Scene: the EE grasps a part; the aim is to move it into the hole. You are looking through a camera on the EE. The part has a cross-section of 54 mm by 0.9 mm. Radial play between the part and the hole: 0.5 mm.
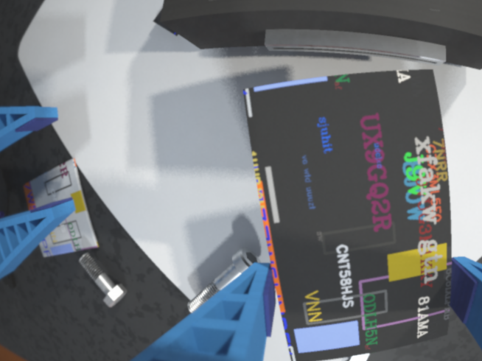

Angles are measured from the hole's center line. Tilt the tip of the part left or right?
Right

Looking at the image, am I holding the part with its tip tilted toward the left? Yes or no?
Yes

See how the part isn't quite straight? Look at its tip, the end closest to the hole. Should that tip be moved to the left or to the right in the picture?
Right

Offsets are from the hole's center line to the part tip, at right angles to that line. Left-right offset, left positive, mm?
4.1 mm

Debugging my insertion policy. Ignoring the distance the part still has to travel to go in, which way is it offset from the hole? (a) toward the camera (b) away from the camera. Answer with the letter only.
a

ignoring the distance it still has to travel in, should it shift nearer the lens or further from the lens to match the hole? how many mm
further from the lens, 14.8 mm

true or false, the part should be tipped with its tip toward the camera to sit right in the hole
true

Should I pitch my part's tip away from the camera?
No.

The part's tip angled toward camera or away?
away
